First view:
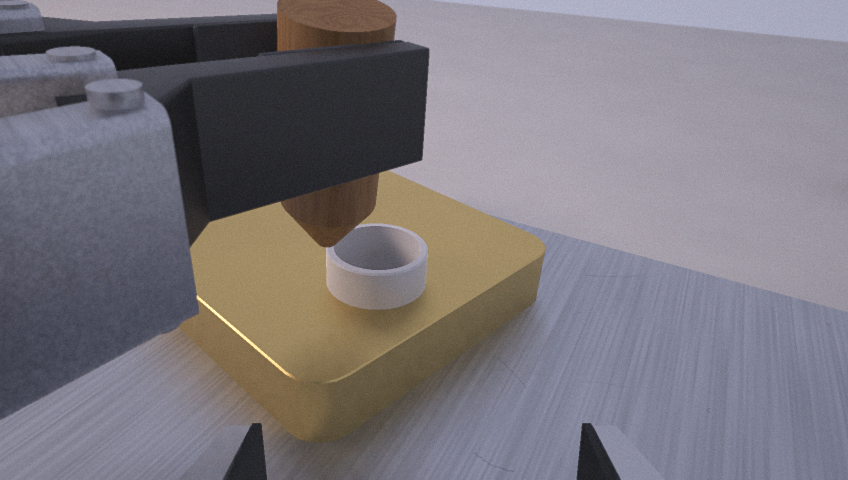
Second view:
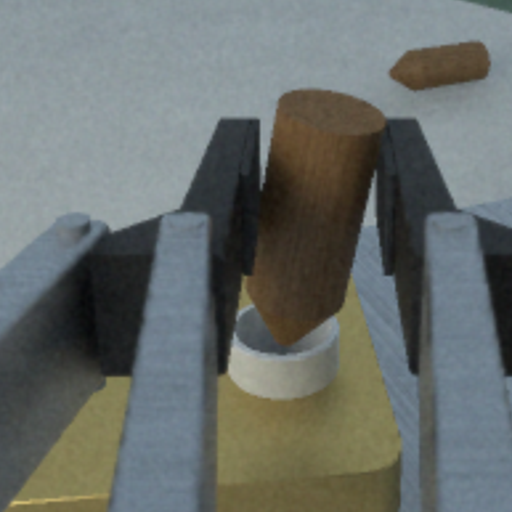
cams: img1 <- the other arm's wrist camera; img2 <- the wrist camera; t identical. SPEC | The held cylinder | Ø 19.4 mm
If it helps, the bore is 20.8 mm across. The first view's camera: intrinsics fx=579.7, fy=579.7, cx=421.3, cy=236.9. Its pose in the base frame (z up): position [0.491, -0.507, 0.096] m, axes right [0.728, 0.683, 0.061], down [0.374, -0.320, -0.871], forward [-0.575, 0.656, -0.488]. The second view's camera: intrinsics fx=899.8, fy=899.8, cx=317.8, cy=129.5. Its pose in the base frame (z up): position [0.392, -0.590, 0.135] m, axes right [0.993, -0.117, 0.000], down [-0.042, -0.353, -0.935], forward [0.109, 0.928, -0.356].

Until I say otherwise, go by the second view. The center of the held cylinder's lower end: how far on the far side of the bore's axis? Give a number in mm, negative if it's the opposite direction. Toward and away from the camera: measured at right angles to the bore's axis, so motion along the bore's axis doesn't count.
-15
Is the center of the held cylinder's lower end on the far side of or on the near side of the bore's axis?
near side
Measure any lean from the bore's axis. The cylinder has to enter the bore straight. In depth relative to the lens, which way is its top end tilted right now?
Toward the lens
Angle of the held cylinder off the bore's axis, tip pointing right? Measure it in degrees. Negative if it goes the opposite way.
-10
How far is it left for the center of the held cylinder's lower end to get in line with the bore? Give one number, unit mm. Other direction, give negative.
0
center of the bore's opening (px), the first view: [377, 246]
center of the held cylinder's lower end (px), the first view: [326, 241]
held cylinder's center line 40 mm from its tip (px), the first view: [335, 65]
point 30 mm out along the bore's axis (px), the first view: [380, 125]
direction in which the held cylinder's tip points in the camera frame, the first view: [-0.14, 0.77, 0.63]
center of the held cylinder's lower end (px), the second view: [285, 339]
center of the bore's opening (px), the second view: [283, 326]
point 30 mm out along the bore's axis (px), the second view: [280, 200]
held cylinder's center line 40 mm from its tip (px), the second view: [322, 159]
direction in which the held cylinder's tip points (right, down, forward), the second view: [-0.18, 0.90, 0.39]
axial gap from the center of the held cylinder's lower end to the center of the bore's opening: 7 mm
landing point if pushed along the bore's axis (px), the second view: [285, 367]
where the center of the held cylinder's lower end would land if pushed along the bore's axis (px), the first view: [327, 267]
